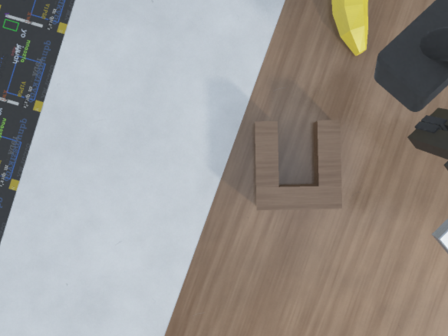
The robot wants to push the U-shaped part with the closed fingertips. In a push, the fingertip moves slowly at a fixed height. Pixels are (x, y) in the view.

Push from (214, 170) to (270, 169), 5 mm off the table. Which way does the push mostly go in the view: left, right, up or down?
right

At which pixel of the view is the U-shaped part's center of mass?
(297, 170)

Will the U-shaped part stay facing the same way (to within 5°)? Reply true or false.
true
